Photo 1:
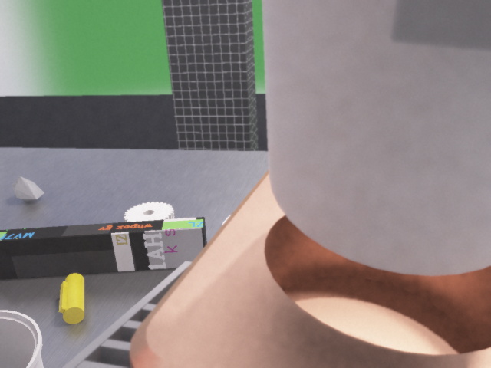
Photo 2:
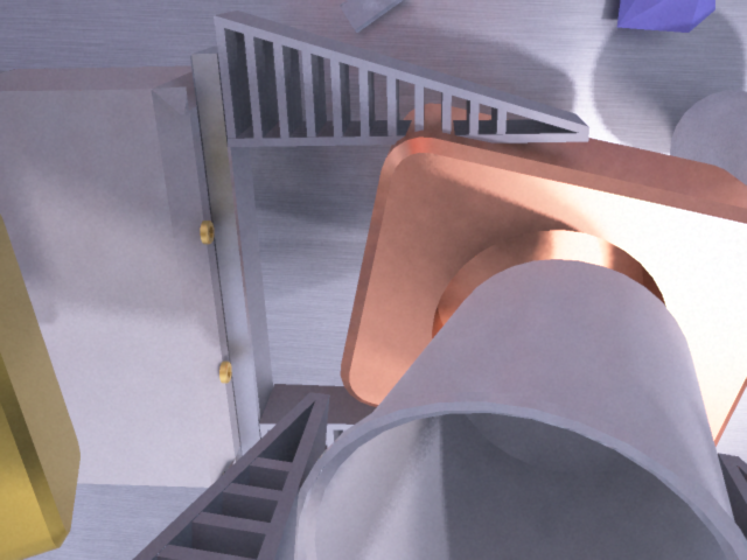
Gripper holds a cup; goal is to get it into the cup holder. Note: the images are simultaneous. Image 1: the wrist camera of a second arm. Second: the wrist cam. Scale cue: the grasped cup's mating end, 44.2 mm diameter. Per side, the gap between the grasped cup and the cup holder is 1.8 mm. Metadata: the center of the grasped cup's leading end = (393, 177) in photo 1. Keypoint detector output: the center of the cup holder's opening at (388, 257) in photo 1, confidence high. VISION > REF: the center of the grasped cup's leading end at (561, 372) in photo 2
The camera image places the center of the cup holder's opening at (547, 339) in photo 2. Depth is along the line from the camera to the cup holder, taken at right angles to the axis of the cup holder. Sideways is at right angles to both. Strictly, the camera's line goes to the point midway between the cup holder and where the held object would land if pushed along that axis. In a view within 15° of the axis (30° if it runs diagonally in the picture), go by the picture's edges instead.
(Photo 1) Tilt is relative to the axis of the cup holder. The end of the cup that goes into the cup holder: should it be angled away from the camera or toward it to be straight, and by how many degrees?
Toward the camera, 13°

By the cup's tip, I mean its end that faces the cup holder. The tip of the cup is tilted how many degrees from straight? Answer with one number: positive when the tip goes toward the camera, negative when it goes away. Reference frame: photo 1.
-13°

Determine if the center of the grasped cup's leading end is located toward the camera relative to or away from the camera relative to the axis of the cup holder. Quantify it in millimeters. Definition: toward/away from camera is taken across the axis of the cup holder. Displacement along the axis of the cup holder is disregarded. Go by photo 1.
0.1 mm away

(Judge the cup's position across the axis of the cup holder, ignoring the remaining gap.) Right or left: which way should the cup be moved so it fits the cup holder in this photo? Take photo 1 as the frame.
right

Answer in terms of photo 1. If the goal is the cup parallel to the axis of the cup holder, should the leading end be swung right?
Yes

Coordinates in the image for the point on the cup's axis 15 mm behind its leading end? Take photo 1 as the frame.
(413, 102)

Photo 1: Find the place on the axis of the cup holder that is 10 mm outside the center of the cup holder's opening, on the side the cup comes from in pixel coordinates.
(398, 212)

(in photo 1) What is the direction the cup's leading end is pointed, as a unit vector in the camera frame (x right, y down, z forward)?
[0.00, 0.77, 0.63]

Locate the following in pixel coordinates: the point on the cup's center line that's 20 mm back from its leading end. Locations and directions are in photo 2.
(547, 432)

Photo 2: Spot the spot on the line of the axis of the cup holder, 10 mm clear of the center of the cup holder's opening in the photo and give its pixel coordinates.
(553, 364)

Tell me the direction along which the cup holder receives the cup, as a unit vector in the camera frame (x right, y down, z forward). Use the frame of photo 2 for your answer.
[0.12, -0.40, 0.91]

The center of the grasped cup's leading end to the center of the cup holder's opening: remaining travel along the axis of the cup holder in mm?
16.5 mm

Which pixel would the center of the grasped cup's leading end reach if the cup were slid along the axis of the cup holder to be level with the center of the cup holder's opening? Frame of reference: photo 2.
(551, 330)

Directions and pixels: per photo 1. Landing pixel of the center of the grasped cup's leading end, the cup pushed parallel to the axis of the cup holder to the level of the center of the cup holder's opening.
(376, 254)

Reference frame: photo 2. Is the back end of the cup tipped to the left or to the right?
left

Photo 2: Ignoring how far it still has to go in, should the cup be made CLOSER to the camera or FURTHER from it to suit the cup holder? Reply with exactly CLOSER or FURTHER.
FURTHER

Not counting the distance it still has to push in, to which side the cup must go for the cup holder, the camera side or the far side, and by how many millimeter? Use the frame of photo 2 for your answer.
To the far side, 1.9 mm.
